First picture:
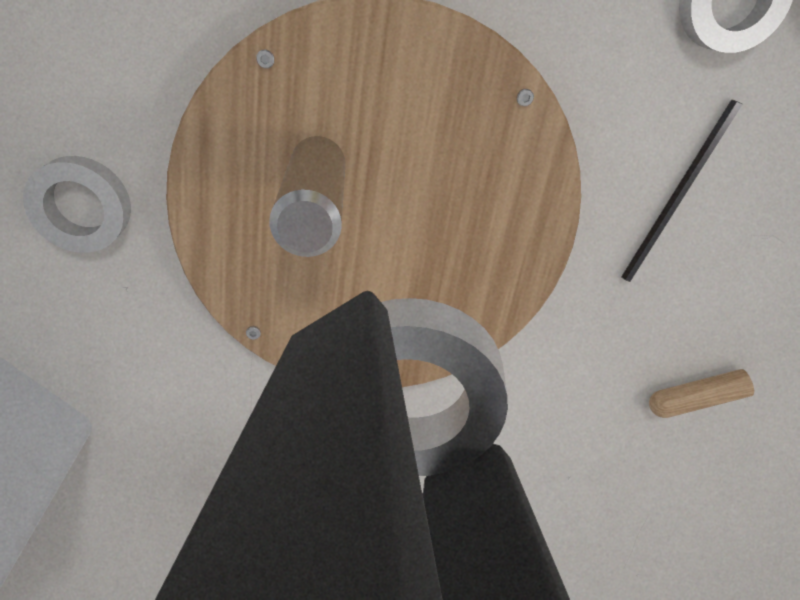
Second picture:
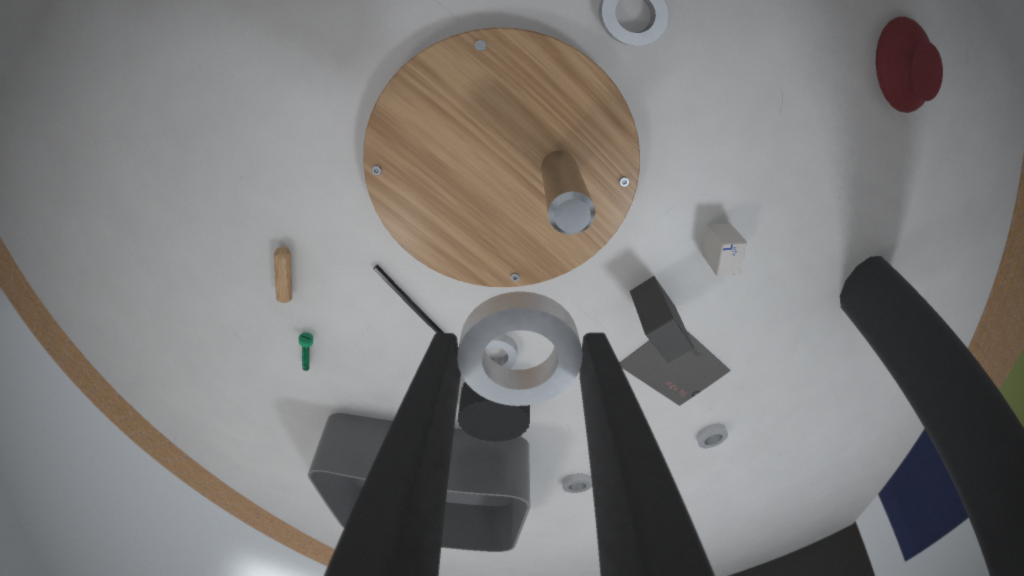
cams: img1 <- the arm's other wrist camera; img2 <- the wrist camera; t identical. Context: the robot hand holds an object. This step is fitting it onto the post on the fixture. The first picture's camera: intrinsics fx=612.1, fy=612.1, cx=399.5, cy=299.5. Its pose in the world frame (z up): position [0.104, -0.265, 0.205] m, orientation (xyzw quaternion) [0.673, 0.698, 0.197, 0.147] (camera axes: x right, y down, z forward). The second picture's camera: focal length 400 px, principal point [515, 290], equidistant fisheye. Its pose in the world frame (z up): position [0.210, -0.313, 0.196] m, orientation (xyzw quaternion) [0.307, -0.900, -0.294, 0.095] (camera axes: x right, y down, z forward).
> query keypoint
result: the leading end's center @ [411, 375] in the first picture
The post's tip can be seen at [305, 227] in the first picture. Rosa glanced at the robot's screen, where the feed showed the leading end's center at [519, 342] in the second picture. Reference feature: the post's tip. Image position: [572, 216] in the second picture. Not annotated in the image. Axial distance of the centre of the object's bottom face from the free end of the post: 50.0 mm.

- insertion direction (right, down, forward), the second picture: [0.01, -0.59, 0.81]
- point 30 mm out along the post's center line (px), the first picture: [293, 284]
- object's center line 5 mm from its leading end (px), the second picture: [519, 353]
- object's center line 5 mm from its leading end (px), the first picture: [410, 394]
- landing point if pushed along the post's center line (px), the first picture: [395, 255]

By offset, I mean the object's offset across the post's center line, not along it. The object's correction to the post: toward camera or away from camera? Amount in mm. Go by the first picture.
Toward camera, 6.5 mm.

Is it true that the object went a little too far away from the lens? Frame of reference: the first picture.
Yes
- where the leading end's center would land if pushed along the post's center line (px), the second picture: [519, 247]

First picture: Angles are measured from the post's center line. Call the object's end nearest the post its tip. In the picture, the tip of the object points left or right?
right

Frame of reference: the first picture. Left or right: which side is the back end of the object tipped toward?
Left
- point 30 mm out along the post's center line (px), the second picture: [584, 260]

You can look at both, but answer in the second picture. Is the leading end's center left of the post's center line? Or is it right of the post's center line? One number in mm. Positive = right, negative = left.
-20.3

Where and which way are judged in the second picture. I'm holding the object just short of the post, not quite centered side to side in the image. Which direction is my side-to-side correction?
Rightward.
